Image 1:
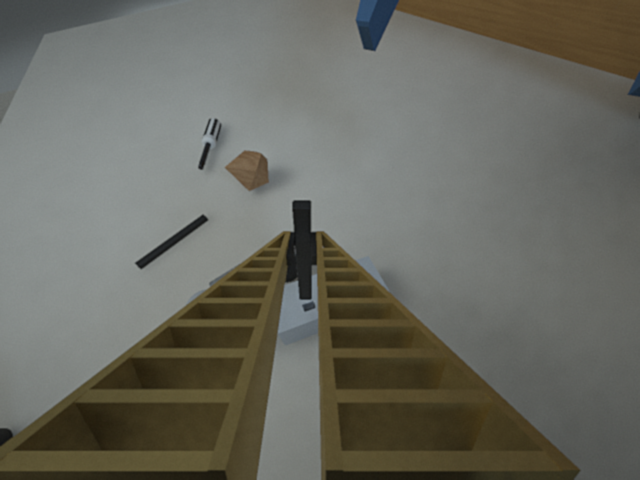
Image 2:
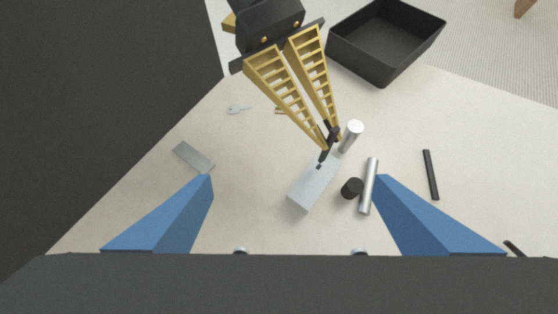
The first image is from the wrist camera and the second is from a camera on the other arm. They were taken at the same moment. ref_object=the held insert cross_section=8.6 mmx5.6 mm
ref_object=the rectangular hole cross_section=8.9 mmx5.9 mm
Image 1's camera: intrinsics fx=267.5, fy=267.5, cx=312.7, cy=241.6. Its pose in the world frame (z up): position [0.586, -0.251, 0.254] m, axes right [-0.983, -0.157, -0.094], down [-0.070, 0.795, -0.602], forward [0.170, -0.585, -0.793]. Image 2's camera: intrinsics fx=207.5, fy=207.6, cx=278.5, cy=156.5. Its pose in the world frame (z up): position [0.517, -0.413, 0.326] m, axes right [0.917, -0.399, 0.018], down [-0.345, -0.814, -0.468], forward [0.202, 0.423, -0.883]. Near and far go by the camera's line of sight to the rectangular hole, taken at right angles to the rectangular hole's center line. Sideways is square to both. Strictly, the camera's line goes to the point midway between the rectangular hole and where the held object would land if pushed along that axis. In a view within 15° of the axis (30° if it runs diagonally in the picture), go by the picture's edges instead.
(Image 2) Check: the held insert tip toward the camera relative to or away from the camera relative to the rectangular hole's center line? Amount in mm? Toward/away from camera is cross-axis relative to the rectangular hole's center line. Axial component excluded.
away, 1 mm
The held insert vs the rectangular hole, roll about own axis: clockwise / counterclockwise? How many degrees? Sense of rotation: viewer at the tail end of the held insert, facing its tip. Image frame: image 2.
clockwise, 19°
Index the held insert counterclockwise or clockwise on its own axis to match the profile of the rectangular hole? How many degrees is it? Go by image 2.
counterclockwise, 19°
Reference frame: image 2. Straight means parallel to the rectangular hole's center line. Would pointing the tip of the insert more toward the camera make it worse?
No
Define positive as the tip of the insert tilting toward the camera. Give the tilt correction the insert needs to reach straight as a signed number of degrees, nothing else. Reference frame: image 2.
7
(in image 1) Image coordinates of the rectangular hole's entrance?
(309, 306)
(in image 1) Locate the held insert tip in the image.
(305, 296)
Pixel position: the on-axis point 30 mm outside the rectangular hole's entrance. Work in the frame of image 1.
(304, 286)
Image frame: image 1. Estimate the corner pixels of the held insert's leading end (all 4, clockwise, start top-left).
(299, 292), (312, 292), (312, 299), (299, 299)
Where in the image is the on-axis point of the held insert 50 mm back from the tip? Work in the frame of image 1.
(303, 248)
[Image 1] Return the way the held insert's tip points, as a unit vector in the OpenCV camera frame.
[0.00, 0.65, 0.76]
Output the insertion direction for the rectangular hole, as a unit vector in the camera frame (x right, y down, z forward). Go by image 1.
[0.09, 0.60, 0.79]
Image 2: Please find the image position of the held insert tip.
(321, 160)
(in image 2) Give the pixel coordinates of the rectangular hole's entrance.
(318, 166)
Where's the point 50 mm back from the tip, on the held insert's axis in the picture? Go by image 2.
(328, 143)
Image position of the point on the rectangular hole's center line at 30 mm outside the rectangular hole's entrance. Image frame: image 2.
(323, 156)
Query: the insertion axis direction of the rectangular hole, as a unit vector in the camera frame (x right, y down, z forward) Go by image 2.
[-0.02, 0.47, 0.88]
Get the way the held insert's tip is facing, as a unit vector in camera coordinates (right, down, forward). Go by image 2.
[0.03, 0.37, 0.93]
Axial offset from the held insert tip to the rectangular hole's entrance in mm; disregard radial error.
17 mm
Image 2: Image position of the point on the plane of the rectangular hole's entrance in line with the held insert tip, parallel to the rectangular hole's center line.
(318, 166)
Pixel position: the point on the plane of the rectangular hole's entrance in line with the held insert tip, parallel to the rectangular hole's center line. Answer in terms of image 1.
(308, 306)
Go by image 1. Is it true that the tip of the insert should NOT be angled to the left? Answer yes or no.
yes
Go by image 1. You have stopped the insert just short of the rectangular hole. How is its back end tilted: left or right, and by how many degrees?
Right, 6°
